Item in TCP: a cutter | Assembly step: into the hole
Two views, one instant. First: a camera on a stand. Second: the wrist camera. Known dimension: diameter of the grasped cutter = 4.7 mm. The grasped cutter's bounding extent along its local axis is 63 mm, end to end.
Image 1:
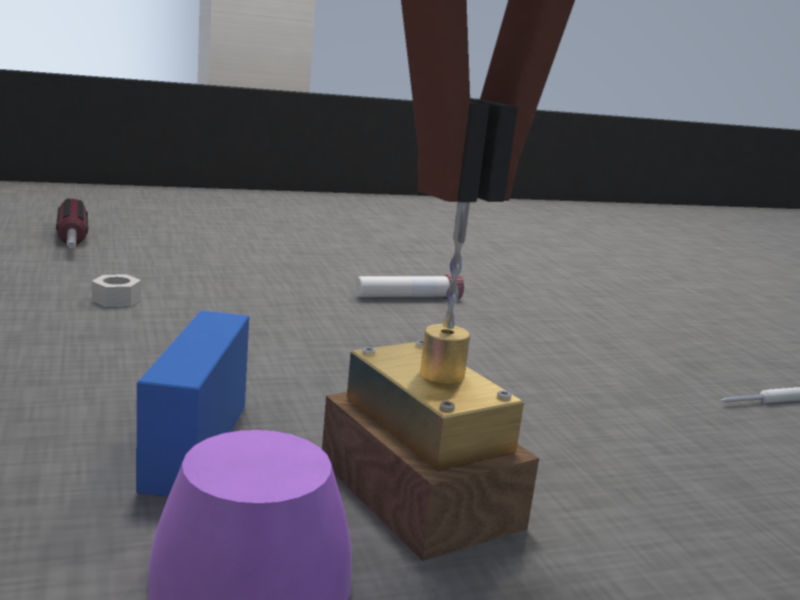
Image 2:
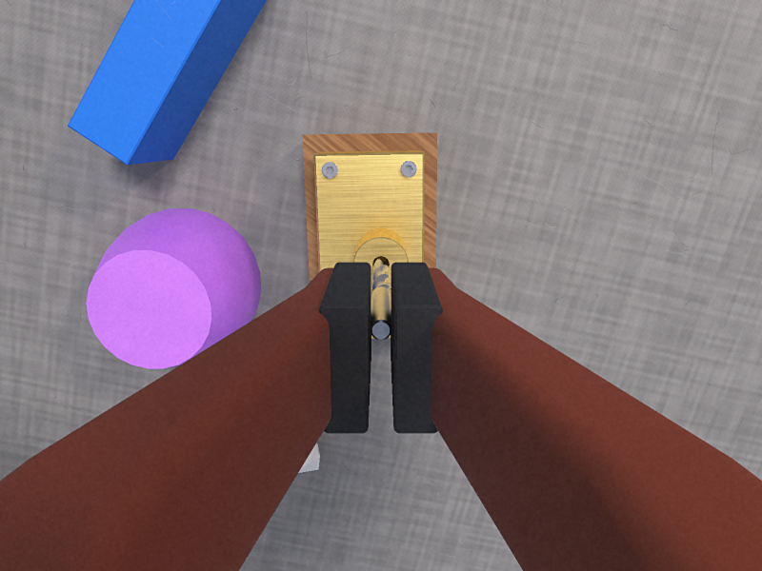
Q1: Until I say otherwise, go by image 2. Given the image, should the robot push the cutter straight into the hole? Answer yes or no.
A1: Yes. It's lined up and straight, so guide it straight in.
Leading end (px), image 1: (448, 327)
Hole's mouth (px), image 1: (447, 331)
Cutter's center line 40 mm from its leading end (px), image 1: (460, 228)
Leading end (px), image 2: (380, 265)
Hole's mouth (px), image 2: (380, 264)
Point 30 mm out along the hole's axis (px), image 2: (380, 288)
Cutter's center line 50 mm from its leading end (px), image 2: (380, 312)
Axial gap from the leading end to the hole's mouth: 2 mm
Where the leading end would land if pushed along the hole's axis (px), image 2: (381, 264)
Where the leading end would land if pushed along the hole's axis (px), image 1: (447, 331)
